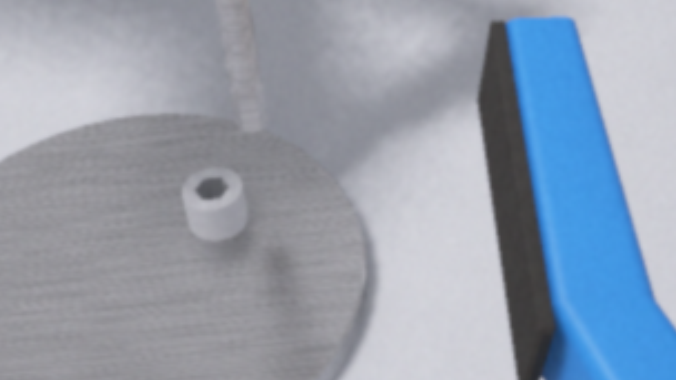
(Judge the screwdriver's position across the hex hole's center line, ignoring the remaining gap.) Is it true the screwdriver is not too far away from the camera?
No

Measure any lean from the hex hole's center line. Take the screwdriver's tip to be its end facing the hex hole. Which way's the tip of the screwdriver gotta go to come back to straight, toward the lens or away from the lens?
Away

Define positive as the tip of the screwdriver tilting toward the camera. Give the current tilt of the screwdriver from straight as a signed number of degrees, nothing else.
8.3

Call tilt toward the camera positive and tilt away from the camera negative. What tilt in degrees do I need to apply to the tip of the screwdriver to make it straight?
-8.3°

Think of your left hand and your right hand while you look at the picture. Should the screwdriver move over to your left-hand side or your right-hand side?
It should move over to the left-hand side.
